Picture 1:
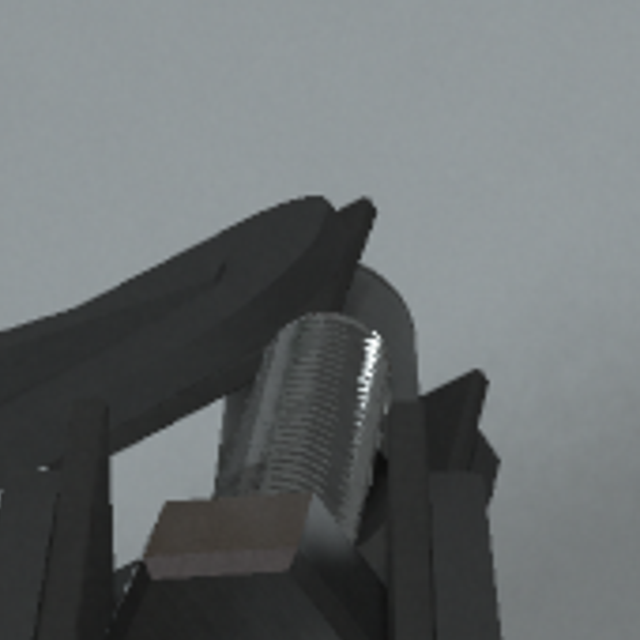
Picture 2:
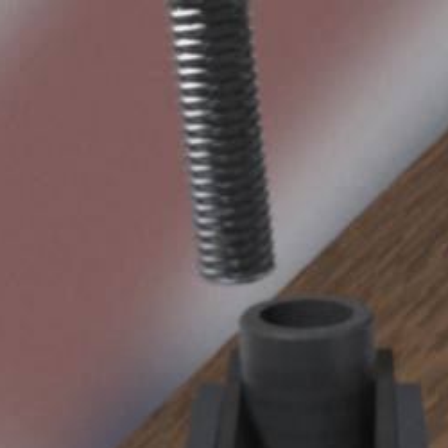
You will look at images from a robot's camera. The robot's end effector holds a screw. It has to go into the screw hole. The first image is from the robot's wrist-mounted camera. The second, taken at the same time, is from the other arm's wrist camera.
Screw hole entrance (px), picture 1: (320, 488)
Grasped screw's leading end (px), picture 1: (328, 372)
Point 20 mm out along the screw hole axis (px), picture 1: (316, 619)
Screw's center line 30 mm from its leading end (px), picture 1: (268, 568)
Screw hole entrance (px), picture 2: (306, 313)
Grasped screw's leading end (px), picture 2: (237, 271)
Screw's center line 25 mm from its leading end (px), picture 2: (209, 11)
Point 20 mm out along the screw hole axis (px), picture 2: (300, 101)
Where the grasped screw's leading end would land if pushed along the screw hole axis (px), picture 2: (238, 299)
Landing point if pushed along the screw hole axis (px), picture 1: (328, 357)
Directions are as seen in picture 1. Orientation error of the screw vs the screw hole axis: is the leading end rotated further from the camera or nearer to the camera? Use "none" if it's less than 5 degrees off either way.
none
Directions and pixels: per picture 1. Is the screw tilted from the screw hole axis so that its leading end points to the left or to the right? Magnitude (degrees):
Right, 5 degrees
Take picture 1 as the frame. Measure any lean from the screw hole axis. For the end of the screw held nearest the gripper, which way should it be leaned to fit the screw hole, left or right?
right
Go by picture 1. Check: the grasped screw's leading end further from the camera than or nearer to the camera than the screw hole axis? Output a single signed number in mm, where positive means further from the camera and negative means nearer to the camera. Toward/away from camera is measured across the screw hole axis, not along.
-8.5
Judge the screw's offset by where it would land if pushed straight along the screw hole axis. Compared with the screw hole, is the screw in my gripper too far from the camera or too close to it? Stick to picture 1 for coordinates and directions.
It's too close to the camera.
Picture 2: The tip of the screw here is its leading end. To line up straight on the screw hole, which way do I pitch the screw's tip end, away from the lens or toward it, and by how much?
Toward the lens, 4°
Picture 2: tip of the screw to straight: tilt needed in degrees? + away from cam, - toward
-4°
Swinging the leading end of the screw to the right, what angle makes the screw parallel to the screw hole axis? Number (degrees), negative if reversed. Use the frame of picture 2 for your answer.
-3
